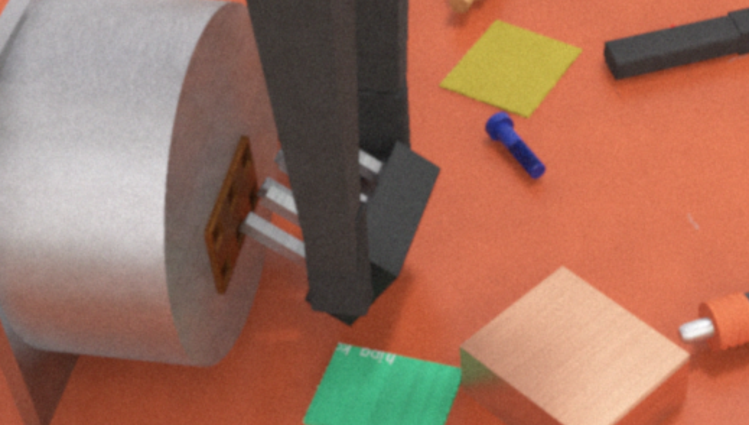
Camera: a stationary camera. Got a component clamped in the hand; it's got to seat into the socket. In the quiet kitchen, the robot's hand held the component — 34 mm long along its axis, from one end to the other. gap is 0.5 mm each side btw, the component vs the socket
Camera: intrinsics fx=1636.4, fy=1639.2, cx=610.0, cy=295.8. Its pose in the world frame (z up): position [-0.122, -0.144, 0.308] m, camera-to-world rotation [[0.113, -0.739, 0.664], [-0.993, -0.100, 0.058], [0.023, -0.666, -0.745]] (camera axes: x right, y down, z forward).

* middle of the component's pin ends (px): (272, 172)
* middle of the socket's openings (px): (236, 214)
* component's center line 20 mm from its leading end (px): (345, 216)
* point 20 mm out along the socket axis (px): (321, 223)
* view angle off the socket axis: 74°
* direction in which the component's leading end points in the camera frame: [-0.81, -0.50, -0.31]
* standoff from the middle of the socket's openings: 6 mm
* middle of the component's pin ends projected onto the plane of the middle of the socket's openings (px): (249, 170)

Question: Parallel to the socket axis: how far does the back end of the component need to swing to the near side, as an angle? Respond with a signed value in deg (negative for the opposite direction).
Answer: 22

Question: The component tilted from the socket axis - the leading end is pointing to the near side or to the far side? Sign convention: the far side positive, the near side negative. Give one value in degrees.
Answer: -22

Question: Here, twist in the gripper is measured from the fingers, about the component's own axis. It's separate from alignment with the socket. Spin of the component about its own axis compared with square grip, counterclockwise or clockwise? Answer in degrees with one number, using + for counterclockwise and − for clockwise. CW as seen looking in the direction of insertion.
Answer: 7

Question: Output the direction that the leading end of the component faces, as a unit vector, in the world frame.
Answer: [0.07, 0.84, 0.54]

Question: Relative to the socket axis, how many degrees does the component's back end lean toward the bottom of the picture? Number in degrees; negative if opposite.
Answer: 26

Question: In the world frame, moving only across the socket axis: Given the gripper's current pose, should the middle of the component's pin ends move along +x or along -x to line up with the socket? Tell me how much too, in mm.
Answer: 12 mm -x

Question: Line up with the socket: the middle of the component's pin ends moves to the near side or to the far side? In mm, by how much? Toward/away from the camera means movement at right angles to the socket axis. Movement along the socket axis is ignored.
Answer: 7 mm to the near side

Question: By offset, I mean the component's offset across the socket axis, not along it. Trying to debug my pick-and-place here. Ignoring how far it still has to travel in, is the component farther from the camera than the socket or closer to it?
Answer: Farther

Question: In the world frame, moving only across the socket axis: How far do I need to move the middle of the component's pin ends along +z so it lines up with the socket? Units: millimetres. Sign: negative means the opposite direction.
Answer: -2

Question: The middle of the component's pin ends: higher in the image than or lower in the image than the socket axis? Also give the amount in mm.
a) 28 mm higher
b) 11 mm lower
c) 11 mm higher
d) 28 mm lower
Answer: c

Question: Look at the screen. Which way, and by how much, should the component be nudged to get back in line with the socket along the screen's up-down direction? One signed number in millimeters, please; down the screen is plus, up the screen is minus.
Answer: +11 mm
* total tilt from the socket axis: 33°
